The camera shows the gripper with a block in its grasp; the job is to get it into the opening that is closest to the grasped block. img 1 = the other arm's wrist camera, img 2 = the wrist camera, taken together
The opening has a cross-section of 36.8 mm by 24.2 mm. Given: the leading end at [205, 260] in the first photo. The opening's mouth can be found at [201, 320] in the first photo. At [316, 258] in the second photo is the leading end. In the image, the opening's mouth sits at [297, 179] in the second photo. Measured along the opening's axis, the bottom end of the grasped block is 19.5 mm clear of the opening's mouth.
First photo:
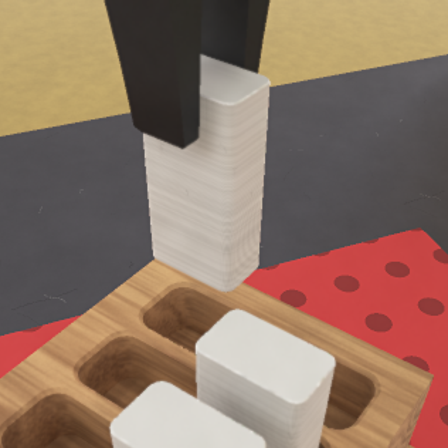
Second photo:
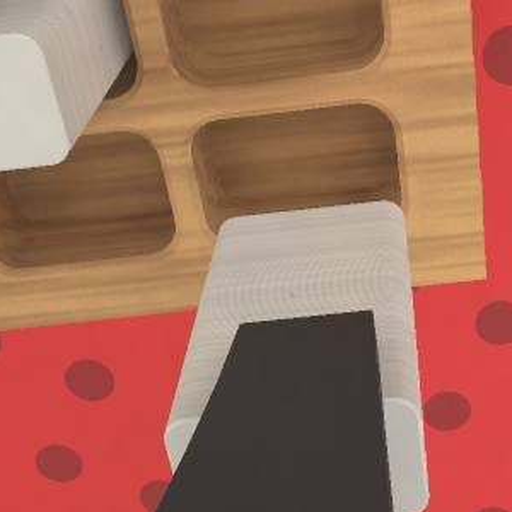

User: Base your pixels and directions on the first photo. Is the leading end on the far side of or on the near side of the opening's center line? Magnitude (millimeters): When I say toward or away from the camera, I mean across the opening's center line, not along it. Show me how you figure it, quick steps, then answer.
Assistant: The first photo: leading end at [205, 260], opening at [201, 320]
The second photo: leading end at [316, 258], opening at [297, 179]
Let g be the gap along the axis, d the offset away from the first photo's camera, and s the offset to the right in the first photo
s ≈ 1.5 mm
In the first photo it looks 19.0 mm out along the axis: 0.72 g + 0.7 d = 19.0
In the second photo it looks 4.9 mm across the axis (right is positive): 0.8 d - 0.59 s = 4.9
Solving: g = 19.4 mm, d = 7.2 mm
So: Far side, 7.2 mm

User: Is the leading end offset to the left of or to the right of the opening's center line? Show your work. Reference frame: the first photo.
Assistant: Leading end at [205, 260], opening at [201, 320]
Gap along the axis ≈ 19.5 mm
Pushed straight in, it lands at [205, 305]
Its miss has a component of 4.6 px right
Scale that way ≈ 3.0 px/mm
Offset = 4.6 / 3.0 = 1.5 mm
So: Right
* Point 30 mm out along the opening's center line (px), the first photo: [200, 247]
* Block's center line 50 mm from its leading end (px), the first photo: [203, 109]
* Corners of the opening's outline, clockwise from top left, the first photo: [134, 317], [180, 279], [268, 323], [225, 367]
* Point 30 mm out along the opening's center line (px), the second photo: [288, 252]
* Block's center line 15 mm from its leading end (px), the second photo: [313, 300]
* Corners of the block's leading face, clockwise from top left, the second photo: [215, 218], [402, 197], [412, 297], [236, 315]
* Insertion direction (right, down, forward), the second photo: [-0.01, -0.56, 0.83]
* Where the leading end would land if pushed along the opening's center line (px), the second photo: [320, 211]

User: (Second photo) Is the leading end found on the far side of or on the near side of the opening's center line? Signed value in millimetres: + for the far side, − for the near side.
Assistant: 5.7

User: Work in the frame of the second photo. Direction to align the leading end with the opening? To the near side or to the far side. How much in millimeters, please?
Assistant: Near side, 5.7 mm
